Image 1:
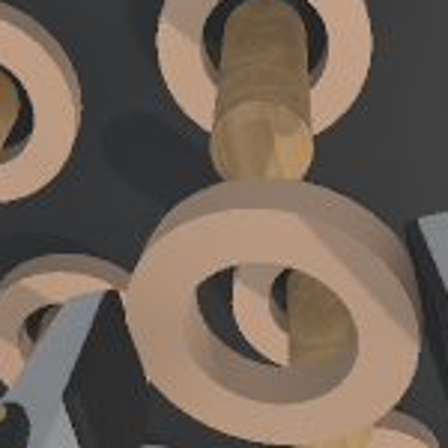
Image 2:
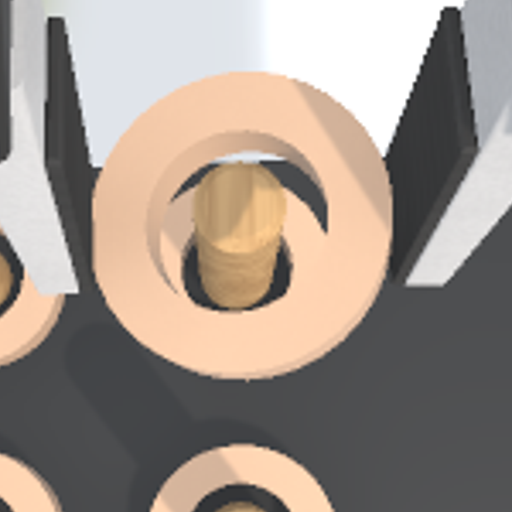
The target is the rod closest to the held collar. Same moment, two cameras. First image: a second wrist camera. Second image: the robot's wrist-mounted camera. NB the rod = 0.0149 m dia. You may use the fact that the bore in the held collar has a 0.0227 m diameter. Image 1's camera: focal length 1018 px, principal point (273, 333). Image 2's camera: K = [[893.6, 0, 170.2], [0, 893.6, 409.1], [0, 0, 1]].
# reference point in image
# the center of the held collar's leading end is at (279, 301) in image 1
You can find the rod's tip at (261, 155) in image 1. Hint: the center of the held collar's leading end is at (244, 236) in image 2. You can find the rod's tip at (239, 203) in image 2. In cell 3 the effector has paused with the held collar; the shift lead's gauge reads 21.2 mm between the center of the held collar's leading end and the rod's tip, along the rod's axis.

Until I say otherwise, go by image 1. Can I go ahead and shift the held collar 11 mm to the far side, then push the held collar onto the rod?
Not yet. That move goes the wrong way. Swing the held collar's rear end 9.6° right and 2.5° to the near side, pivoting on its leading end. Move the held collar 11 mm to the near side. Then guide it straight on.
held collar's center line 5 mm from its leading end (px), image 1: (272, 324)
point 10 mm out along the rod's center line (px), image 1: (260, 188)
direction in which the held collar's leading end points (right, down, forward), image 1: [0.17, -0.61, 0.77]
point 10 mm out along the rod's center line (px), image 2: (240, 182)
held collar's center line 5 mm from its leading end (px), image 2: (238, 226)
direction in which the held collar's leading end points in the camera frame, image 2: [0.23, 0.07, 0.97]
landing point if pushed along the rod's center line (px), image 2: (241, 273)
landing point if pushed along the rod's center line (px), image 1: (279, 221)

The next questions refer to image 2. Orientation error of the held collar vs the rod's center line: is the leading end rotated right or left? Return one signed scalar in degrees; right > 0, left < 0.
9.8
